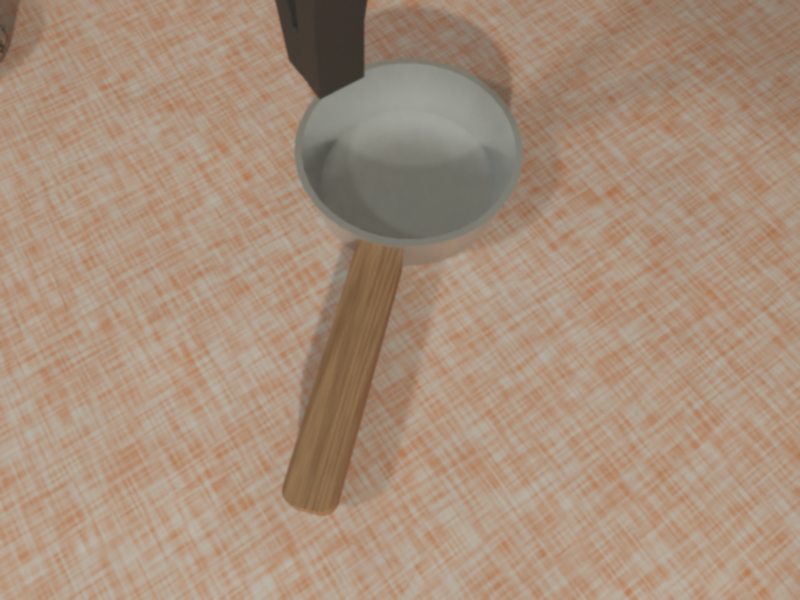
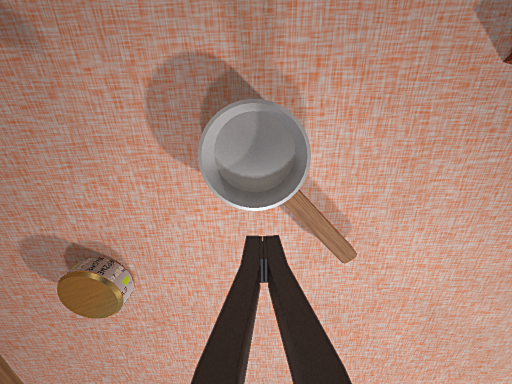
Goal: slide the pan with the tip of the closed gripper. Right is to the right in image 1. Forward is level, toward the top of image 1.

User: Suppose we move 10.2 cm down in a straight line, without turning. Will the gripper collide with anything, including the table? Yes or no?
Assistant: Yes
